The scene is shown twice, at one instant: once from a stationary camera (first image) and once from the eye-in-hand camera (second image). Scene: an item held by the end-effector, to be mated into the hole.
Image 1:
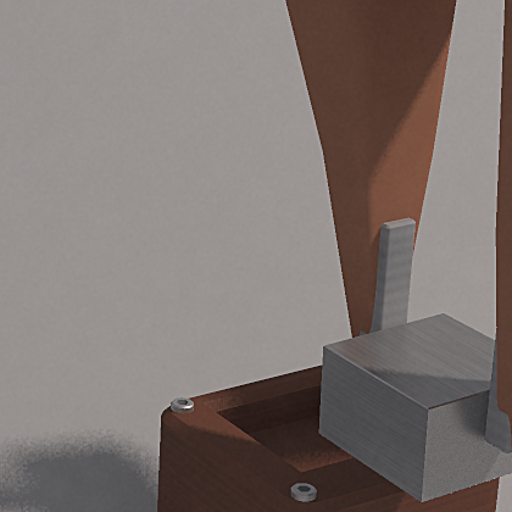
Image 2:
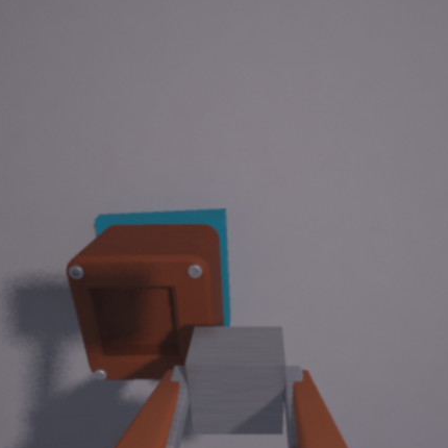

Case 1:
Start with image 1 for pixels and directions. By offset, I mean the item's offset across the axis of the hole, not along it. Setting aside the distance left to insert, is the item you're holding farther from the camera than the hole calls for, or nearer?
Nearer

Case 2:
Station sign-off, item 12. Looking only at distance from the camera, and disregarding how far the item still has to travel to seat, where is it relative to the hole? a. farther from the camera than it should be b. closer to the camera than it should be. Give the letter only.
b

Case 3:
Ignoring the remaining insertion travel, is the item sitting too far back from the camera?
No.

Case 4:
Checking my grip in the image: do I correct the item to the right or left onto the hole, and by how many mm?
Left, 24 mm
